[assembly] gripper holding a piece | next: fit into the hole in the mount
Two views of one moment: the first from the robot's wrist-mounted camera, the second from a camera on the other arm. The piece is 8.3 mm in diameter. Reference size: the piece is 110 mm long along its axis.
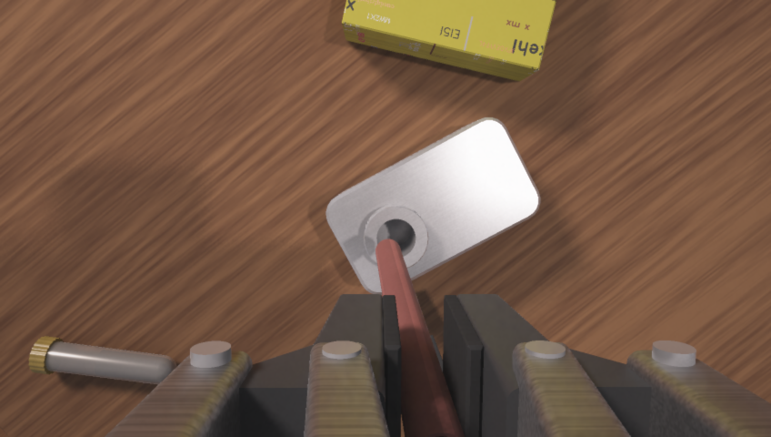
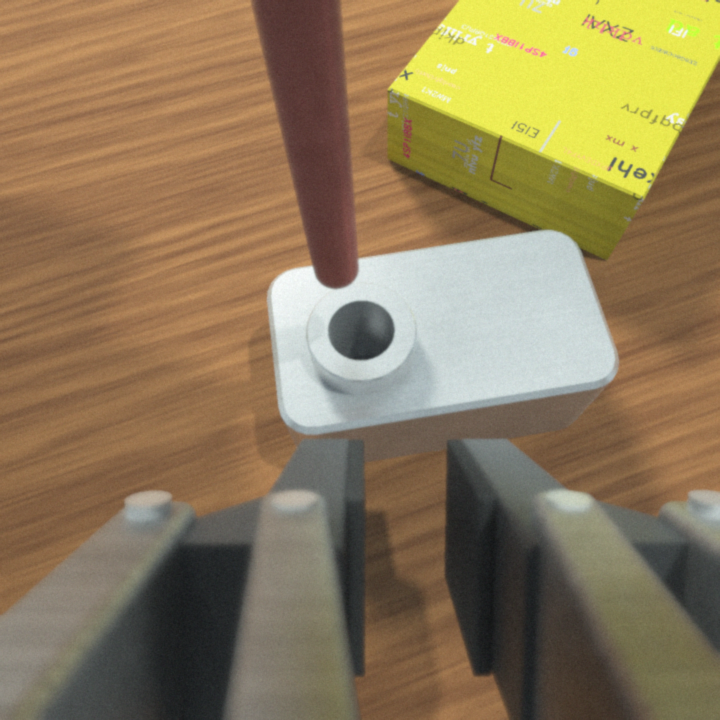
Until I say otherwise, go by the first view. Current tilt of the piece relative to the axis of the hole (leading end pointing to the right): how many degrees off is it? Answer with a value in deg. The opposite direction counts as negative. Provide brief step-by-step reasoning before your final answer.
Leading end at (387, 251)
50 mm back along its center line: (401, 303)
If it were straight, that would be at (391, 283)
The difference has a component of 9.4 px to the right
At about 4.17 px/mm, that's 9.4 / 4.17 = 2.3 mm
Its rear end leans asin(2.3 / 50) = 3° that way, so its leading end points to the left
Answer: -3
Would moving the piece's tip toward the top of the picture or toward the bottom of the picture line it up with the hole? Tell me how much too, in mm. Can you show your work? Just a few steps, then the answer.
Leading end at (387, 251), hole at (396, 238)
Gap along the axis ≈ 24.8 mm
Pushed straight in, it lands at (386, 240)
Its miss has a component of 2.4 px toward the bottom of the picture
Scale that way ≈ 2.65 px/mm
Offset = 2.4 / 2.65 = 0.9 mm
Answer: Up, 0.9 mm
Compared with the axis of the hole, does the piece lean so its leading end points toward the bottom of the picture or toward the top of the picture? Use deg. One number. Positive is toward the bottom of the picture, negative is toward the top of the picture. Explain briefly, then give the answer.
Leading end at (387, 251)
50 mm back along its center line: (401, 303)
If it were straight, that would be at (391, 283)
The difference has a component of 20.2 px toward the bottom of the picture
At about 4.1 px/mm, that's 20.2 / 4.1 = 4.9 mm
Its rear end leans asin(4.9 / 50) = 6° that way, so its leading end points toward the top of the picture
Answer: -6
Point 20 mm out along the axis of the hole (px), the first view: (398, 246)
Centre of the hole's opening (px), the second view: (361, 329)
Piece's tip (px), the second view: (336, 268)
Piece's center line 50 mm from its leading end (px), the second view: (305, 59)
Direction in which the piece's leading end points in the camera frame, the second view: [0.02, 0.31, 0.95]
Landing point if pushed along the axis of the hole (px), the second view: (344, 328)
